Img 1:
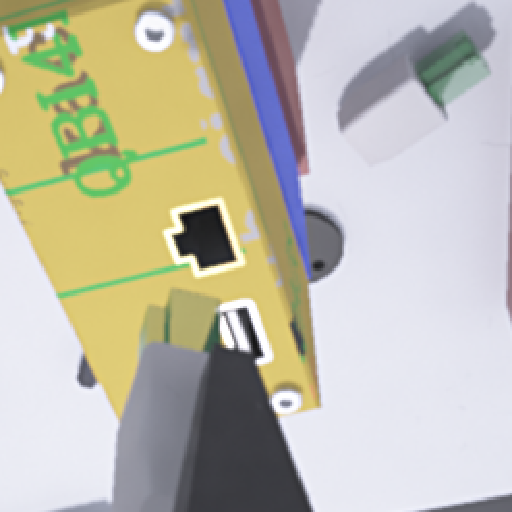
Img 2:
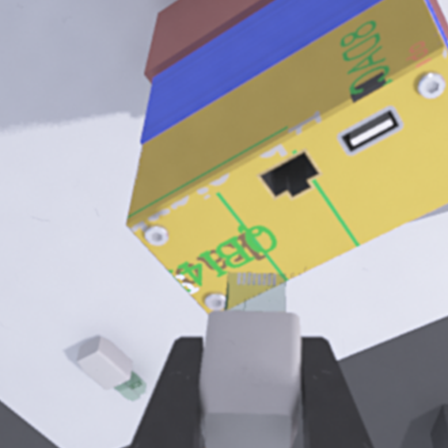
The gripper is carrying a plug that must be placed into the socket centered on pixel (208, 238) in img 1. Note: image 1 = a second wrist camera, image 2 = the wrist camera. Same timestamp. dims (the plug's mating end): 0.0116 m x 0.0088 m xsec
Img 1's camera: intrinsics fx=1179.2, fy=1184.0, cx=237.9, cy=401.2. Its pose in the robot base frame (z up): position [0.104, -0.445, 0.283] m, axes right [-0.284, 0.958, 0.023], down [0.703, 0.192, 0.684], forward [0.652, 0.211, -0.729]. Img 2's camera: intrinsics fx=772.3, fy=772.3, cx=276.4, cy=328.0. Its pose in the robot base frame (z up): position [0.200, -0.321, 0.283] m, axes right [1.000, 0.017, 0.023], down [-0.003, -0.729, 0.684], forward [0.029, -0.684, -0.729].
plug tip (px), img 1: (184, 326)
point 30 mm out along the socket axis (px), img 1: (209, 365)
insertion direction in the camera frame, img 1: [-0.02, -0.68, 0.73]
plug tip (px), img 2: (257, 284)
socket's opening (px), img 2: (289, 174)
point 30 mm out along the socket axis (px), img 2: (294, 255)
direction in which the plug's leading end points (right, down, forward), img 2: [0.02, -0.69, 0.73]
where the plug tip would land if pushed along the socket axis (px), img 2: (256, 195)
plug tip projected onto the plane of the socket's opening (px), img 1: (186, 190)

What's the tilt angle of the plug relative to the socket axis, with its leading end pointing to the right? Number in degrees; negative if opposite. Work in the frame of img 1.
-0.4

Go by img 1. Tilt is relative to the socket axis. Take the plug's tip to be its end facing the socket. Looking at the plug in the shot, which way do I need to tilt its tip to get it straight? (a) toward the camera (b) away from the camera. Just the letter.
a

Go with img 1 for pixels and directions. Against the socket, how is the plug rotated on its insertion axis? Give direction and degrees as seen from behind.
Clockwise 32.8°

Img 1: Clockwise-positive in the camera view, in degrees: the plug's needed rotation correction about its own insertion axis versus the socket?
-32.8°

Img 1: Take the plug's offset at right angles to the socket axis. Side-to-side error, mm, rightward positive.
-3 mm

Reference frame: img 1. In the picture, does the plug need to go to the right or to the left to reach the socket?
It needs to go to the right.

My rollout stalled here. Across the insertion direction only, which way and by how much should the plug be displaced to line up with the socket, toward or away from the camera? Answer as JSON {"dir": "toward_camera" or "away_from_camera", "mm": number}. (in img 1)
{"dir": "away_from_camera", "mm": 9}

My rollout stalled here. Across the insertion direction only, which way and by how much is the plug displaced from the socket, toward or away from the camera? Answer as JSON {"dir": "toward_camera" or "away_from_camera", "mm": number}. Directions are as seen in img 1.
{"dir": "toward_camera", "mm": 9}

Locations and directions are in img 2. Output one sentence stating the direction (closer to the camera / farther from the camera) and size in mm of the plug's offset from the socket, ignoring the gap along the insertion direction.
The plug is 5 mm farther from the camera.

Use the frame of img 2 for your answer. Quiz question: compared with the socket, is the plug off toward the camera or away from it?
Away from it

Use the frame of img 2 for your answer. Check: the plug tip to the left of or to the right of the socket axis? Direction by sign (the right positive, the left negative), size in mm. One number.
-8
